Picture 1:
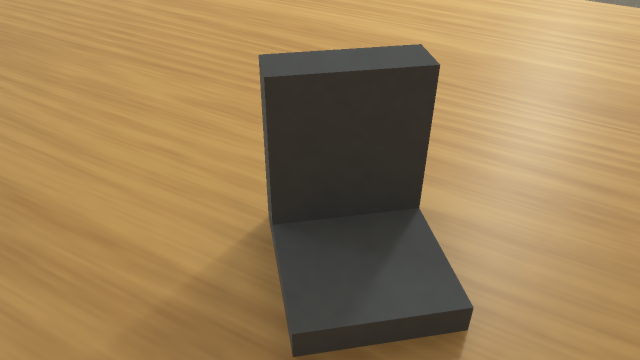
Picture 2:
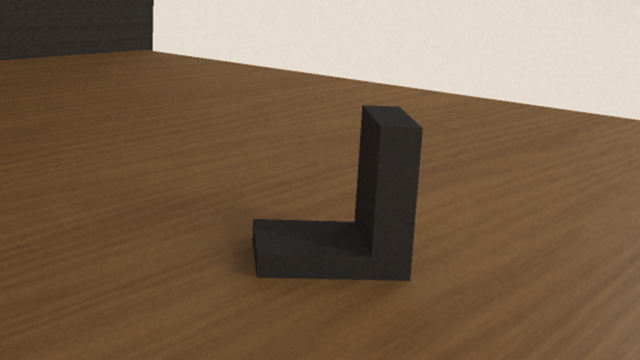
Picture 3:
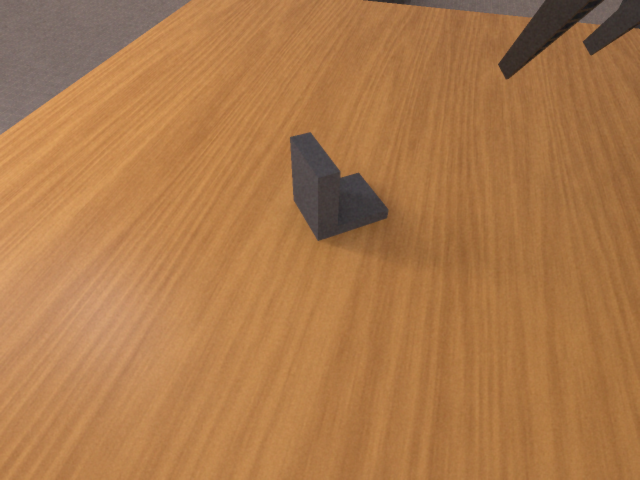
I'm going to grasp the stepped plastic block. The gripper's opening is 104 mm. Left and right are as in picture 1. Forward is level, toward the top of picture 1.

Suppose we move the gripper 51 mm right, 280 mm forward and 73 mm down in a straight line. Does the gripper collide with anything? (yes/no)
no
